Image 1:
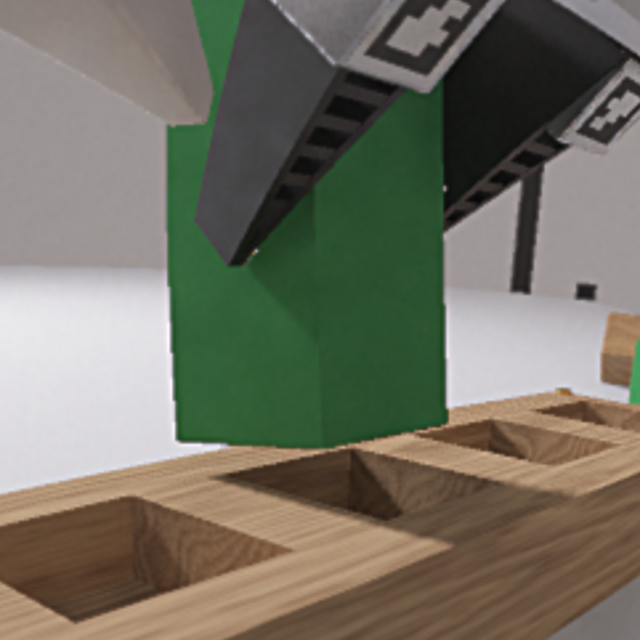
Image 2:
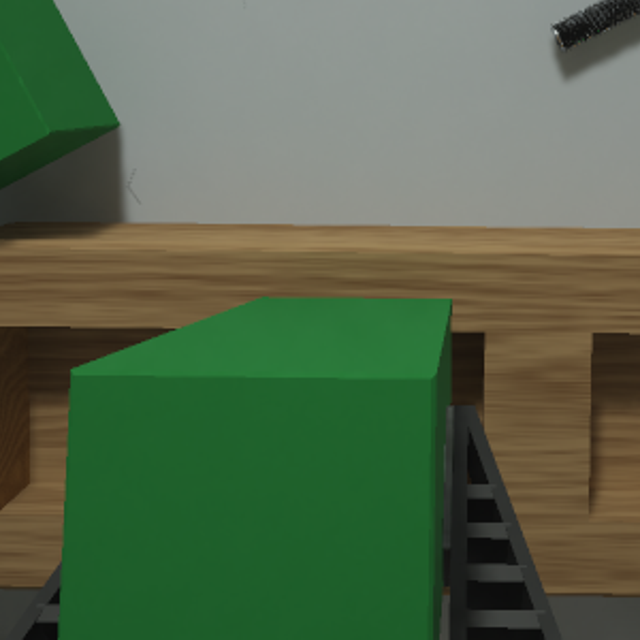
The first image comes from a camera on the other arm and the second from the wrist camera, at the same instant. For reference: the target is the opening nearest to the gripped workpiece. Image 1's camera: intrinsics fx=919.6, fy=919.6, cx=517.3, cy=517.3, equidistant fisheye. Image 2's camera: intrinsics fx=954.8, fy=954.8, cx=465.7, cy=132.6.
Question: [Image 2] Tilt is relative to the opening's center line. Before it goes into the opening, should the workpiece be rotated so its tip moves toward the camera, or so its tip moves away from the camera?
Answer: It should be rotated so its tip moves toward the camera.
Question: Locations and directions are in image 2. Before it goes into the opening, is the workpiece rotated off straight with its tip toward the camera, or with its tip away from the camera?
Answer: It's rotated with its tip away from the camera.
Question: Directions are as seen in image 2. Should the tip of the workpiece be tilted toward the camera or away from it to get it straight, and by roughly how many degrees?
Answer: Toward the camera, 7.7°
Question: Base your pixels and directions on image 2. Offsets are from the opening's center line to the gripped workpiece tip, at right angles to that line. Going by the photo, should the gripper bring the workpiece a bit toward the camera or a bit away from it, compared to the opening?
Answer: A bit away from the camera, 5.8 mm.
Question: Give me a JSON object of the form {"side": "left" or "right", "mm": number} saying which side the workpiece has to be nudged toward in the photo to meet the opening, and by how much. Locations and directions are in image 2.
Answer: {"side": "right", "mm": 6.7}
